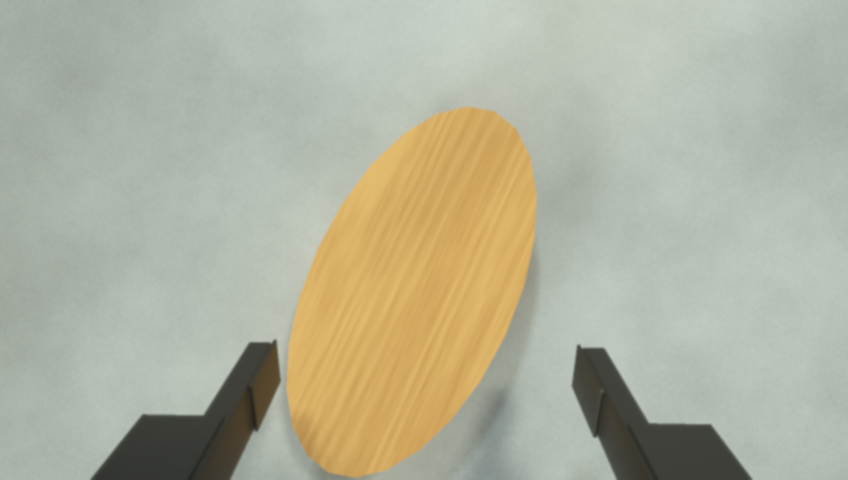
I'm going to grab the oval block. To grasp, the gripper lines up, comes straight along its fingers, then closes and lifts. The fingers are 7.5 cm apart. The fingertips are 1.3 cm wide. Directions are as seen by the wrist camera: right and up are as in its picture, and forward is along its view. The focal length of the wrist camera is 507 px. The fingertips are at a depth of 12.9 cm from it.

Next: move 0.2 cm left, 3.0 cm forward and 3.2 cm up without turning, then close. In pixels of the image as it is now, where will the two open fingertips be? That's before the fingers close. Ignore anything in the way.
[299, 235] and [538, 239]

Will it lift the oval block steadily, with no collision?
Yes

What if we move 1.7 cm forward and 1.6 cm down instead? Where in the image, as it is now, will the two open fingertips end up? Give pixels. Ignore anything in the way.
[296, 401] and [556, 405]

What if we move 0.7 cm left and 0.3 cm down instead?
[250, 371] and [544, 376]

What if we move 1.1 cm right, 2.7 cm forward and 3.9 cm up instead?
[338, 211] and [581, 215]

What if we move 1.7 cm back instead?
[257, 378] and [597, 384]

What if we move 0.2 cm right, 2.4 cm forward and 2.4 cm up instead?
[308, 262] and [556, 265]

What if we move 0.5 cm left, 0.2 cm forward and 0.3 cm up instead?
[263, 347] and [553, 352]

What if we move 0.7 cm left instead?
[249, 360] and [544, 365]
